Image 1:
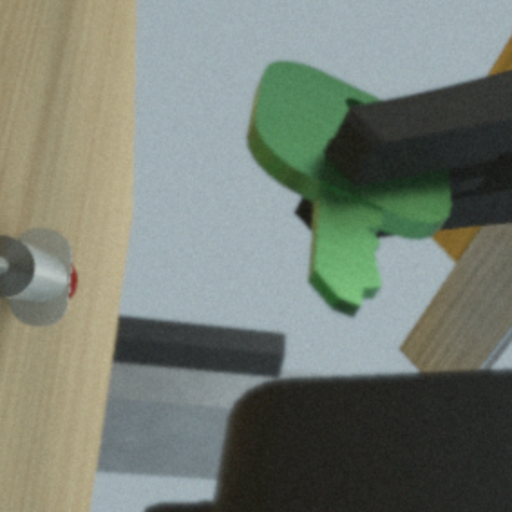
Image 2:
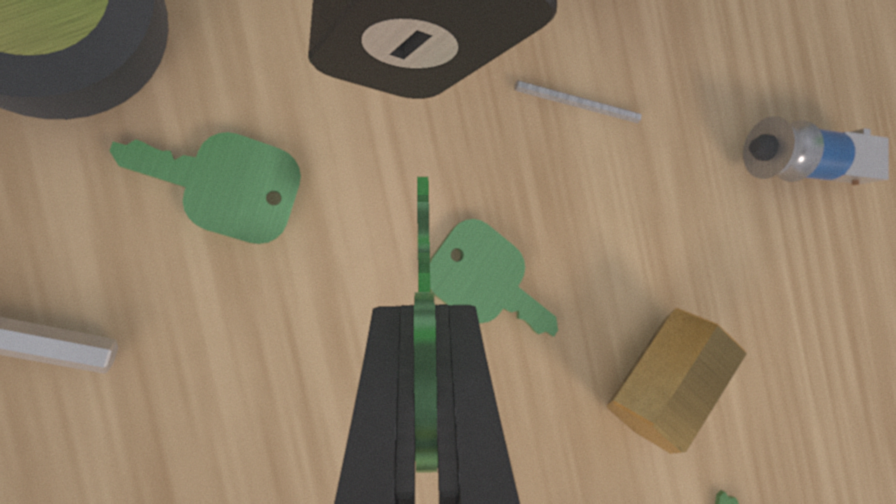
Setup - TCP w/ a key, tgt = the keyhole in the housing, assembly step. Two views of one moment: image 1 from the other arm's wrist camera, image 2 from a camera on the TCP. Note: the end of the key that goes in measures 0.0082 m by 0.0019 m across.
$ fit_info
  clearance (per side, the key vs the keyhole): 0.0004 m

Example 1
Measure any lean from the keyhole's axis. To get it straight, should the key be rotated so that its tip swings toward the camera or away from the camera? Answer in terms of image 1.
Toward the camera

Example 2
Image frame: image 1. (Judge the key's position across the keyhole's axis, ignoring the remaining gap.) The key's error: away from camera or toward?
Toward the camera.

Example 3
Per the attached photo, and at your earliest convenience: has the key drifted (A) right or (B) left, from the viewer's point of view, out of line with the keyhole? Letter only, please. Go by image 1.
B

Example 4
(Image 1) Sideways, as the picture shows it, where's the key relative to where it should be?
Too far left
